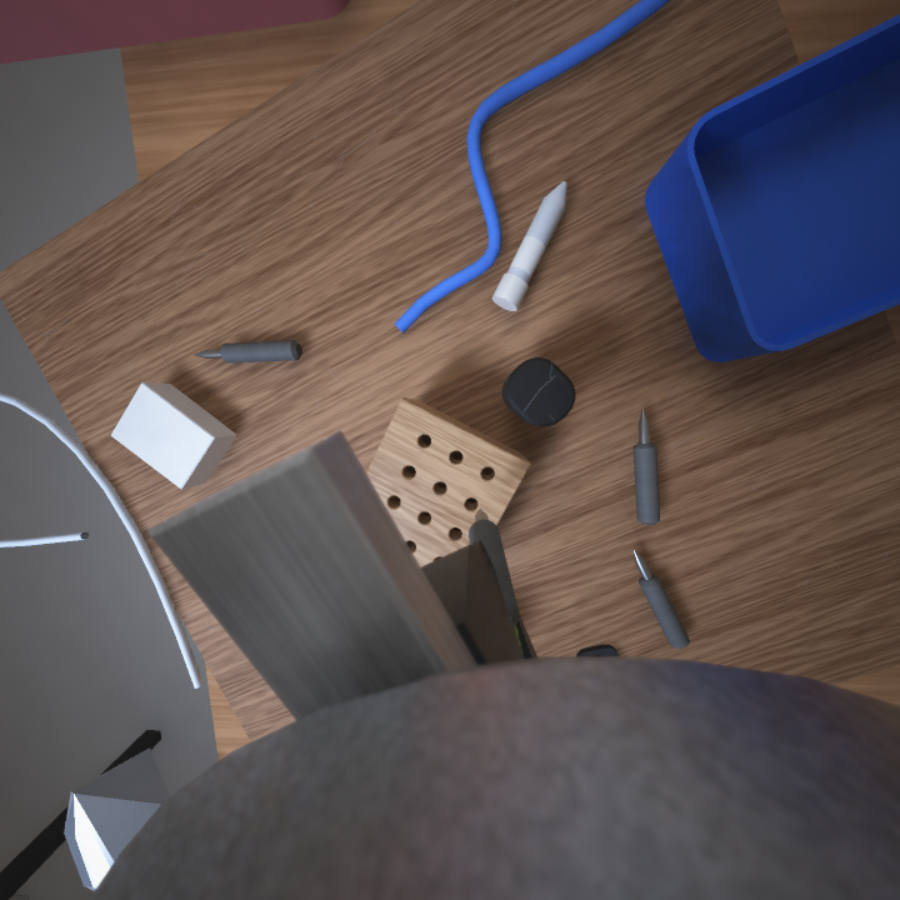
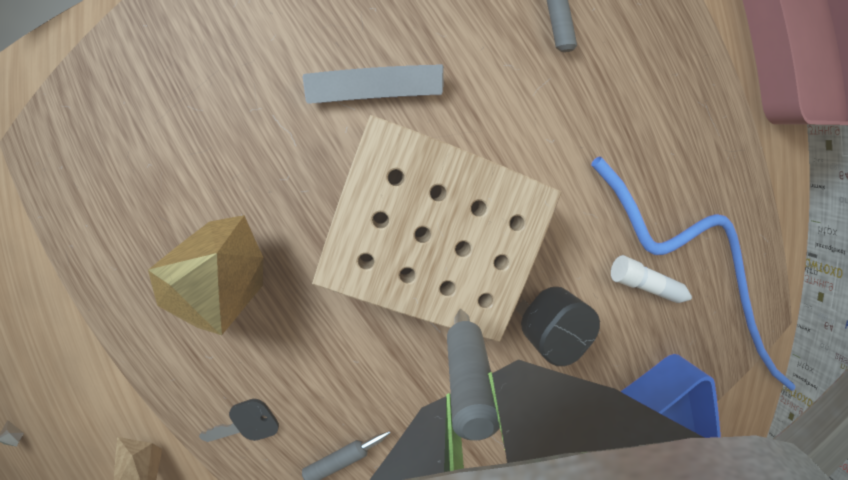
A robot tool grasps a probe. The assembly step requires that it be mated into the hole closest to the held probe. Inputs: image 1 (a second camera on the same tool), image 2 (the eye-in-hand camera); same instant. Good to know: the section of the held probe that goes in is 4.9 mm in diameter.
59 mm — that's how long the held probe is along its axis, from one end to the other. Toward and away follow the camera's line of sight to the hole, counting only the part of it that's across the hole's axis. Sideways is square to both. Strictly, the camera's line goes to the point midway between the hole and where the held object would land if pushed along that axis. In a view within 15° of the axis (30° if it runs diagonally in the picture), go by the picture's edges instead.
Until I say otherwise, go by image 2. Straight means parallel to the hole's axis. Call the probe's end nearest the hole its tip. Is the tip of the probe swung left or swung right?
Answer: It's swung right.

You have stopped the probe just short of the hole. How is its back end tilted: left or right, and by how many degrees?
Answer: Left, 9°

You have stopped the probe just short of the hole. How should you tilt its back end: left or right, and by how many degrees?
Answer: Right, 9°

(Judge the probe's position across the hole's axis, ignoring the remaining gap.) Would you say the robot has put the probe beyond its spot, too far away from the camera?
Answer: Yes

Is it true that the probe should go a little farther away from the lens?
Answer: No
